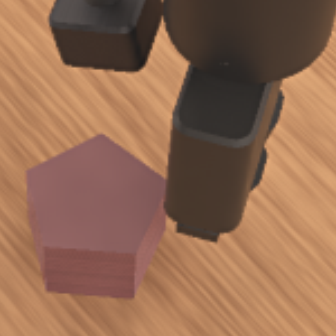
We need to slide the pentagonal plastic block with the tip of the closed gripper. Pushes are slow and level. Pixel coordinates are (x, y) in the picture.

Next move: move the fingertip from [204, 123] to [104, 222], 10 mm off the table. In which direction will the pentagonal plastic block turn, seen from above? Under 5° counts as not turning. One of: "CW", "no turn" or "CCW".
no turn
